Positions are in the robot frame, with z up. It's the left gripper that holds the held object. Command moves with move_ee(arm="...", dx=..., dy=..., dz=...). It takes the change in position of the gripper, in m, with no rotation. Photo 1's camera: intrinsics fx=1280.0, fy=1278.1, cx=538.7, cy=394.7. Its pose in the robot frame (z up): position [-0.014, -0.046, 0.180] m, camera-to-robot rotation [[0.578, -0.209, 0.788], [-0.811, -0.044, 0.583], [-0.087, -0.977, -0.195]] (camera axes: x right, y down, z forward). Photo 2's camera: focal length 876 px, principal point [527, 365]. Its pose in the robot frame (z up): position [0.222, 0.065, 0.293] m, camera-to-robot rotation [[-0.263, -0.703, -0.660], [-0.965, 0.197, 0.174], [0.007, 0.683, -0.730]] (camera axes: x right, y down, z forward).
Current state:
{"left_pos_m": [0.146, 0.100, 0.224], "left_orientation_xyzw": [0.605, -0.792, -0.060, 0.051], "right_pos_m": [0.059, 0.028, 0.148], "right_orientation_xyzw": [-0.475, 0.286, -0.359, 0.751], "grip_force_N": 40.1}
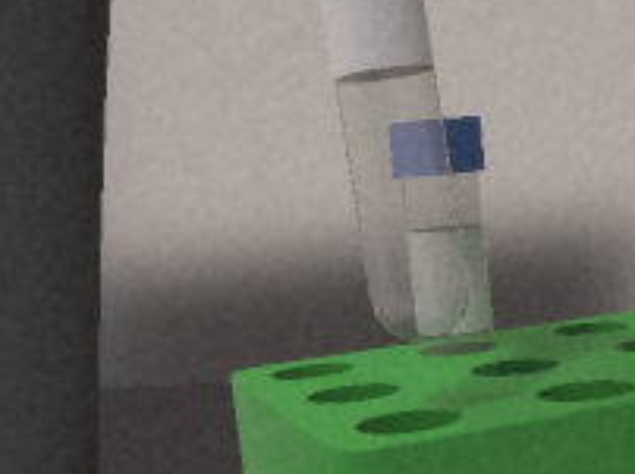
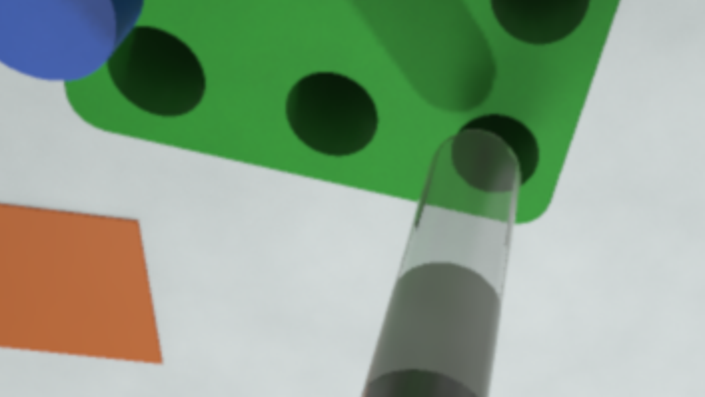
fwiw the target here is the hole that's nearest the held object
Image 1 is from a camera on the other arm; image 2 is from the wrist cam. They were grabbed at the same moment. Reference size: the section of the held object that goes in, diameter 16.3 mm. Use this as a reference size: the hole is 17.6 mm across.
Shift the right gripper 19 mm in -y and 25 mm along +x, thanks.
move_ee(arm="right", dx=0.025, dy=-0.019, dz=0.000)

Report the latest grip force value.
40.1 N
